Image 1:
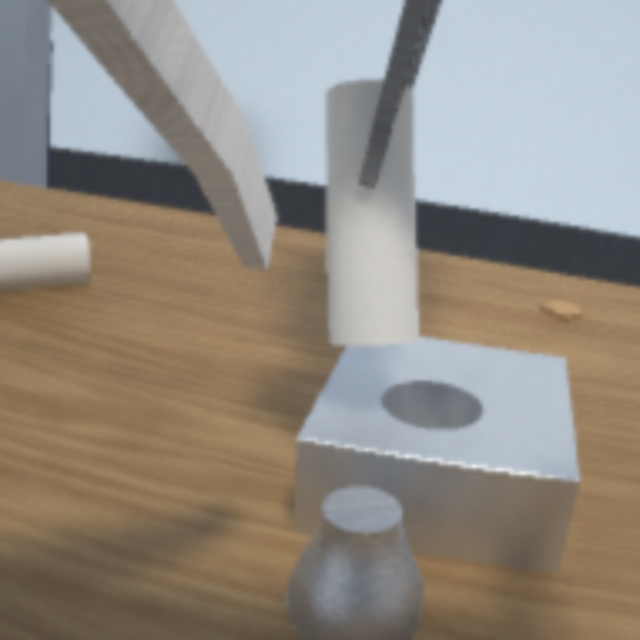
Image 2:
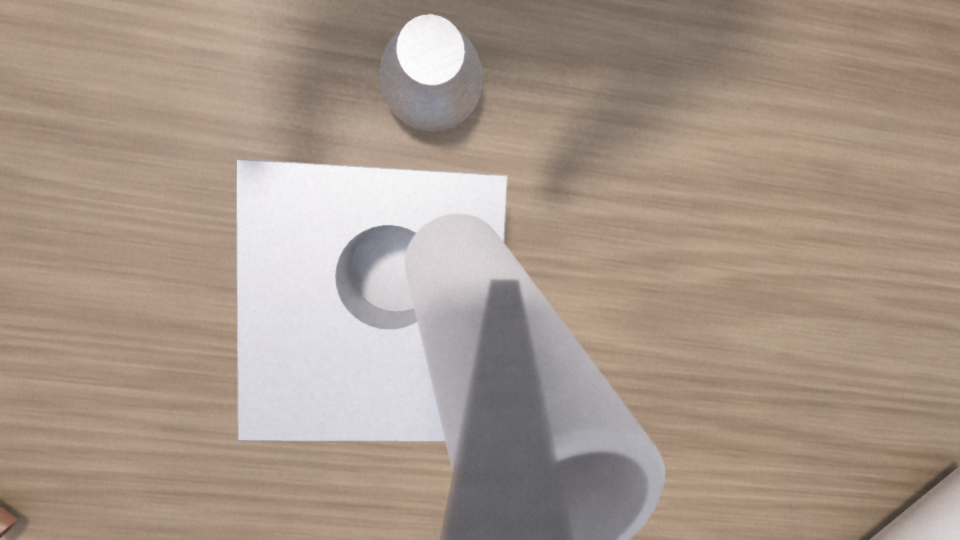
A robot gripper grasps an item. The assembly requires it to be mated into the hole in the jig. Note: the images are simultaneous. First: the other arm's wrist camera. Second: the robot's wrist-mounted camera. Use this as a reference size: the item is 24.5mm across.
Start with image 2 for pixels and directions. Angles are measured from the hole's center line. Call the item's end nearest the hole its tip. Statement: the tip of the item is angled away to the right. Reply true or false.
false
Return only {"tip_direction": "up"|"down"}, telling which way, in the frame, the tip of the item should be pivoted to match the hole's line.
{"tip_direction": "down"}
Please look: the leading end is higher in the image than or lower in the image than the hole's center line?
higher
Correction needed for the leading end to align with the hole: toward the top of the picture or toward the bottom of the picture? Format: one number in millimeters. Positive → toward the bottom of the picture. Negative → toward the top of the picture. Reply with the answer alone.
6.6
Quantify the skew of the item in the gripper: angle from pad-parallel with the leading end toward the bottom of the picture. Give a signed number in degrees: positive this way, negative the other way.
0
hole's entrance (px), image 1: (432, 404)
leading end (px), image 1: (374, 342)
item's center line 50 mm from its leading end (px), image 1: (370, 159)
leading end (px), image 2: (455, 261)
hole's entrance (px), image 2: (389, 278)
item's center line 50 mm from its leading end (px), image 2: (519, 399)
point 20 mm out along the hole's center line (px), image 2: (381, 289)
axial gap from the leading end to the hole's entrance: 19.9 mm
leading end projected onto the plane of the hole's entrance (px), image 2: (452, 254)
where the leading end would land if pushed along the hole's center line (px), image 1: (368, 406)
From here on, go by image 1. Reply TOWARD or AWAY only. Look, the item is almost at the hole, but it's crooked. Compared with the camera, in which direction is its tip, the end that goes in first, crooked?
TOWARD
